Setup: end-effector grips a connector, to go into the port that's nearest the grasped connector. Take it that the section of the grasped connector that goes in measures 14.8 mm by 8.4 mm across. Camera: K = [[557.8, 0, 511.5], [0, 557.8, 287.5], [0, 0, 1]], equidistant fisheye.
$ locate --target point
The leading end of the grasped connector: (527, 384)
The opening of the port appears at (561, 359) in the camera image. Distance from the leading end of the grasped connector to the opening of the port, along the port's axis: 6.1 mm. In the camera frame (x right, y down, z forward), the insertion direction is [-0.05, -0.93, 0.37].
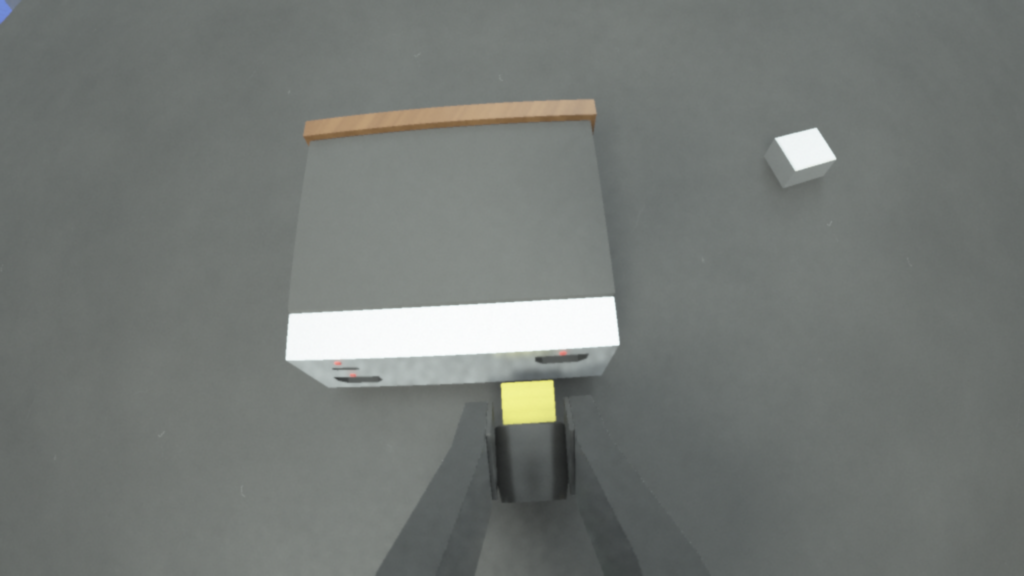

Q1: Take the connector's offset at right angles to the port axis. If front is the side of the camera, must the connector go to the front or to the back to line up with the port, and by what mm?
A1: To the front, 4.1 mm.

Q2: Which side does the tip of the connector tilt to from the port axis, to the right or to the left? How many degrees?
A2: 0 degrees

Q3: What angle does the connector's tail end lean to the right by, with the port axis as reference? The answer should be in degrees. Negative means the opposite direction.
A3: 0

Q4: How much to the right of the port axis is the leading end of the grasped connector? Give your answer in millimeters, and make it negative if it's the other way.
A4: -10.4

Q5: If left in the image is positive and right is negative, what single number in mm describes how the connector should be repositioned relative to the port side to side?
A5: -10.4 mm
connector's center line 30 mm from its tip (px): (533, 486)
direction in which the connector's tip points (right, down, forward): [-0.05, -0.93, 0.37]
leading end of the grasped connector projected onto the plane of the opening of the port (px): (526, 365)
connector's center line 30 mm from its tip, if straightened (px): (533, 486)
